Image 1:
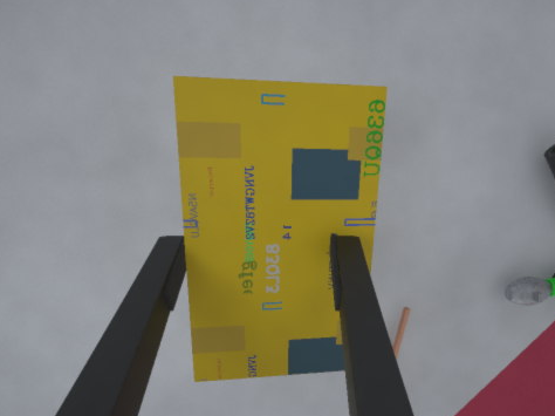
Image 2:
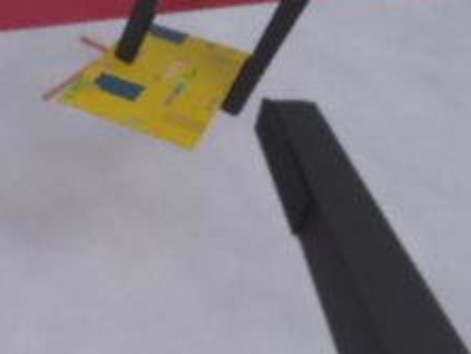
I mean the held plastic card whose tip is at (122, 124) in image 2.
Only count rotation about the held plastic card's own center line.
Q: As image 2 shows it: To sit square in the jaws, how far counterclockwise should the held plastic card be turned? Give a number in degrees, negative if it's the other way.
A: -9
